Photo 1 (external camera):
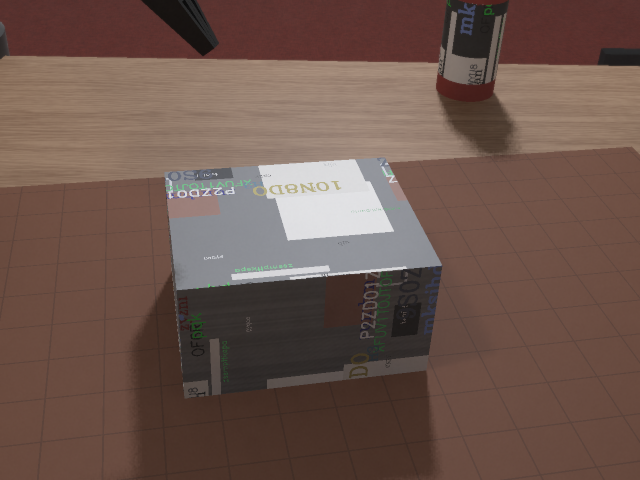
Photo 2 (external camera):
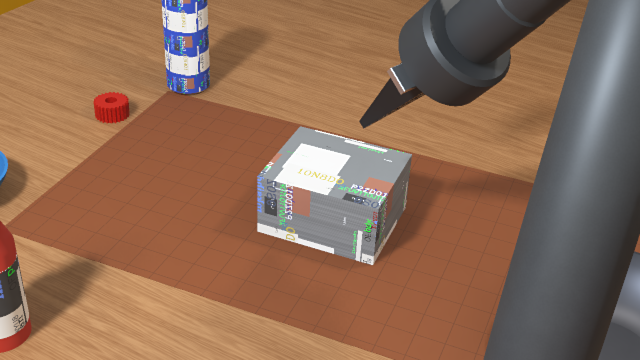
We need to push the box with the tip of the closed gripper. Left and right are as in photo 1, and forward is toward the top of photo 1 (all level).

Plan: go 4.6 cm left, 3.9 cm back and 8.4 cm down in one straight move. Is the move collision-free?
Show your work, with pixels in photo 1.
Path of the gripper's tip: (211, 49) to (112, 243)
Height above the table: 13.8 cm to 5.4 cm
Nothing is in the way.
Answer: Yes.
